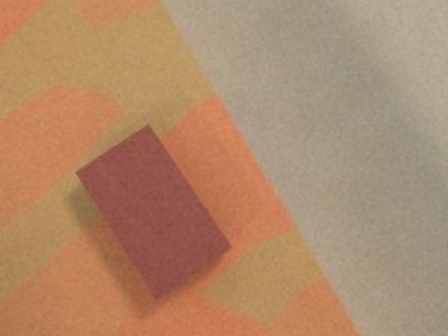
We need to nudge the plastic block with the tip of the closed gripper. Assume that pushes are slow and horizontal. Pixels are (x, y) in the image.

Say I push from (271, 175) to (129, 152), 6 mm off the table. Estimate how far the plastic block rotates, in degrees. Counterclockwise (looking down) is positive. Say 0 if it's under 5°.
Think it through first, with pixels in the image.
In the image, it goes mostly left.
The center of mass is at (154, 210).
The push's line passes above the center of mass.
Pushing left, above the center of mass, turns it counterclockwise.
Answer: 29
